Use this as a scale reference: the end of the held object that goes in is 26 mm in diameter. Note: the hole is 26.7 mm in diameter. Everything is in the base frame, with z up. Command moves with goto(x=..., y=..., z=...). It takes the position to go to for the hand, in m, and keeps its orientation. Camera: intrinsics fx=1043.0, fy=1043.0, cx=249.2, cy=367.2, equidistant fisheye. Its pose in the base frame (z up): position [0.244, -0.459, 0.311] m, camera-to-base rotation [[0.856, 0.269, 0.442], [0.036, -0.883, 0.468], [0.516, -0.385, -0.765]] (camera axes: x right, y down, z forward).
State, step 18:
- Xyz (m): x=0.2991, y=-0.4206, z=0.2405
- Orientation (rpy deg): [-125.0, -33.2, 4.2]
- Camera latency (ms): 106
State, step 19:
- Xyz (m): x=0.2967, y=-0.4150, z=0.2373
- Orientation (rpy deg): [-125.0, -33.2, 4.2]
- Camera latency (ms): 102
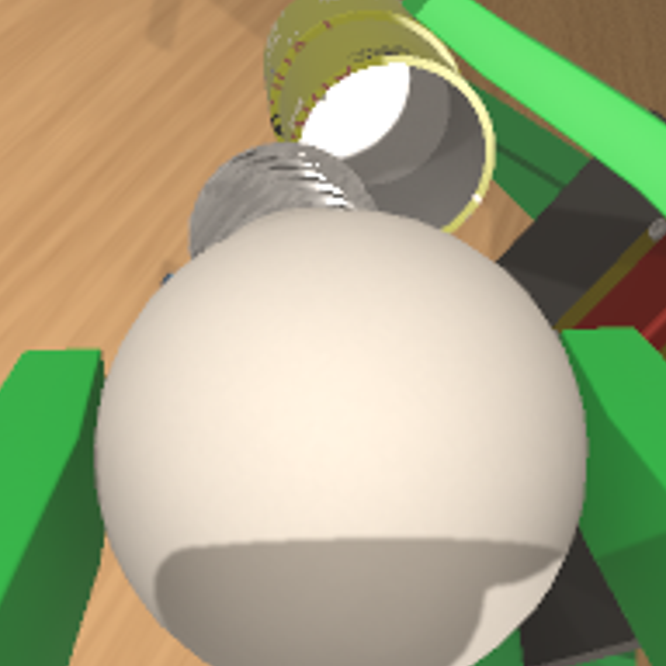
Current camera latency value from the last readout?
102 ms
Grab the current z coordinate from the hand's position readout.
0.2373
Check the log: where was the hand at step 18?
x=0.2991, y=-0.4206, z=0.2405
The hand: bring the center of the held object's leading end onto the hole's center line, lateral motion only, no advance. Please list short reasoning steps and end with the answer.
Now at x=0.2967, y=-0.4150, z=0.2373
Move by x=0.0100, y=0.0052, z=0.0137
x: 0.2967 + 0.0100 = 0.3067
y: -0.4150 + 0.0052 = -0.4098
z: 0.2373 + 0.0137 = 0.2510
Answer: goto(x=0.3067, y=-0.4098, z=0.2510)
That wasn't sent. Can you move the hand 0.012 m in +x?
goto(x=0.3087, y=-0.4150, z=0.2373)
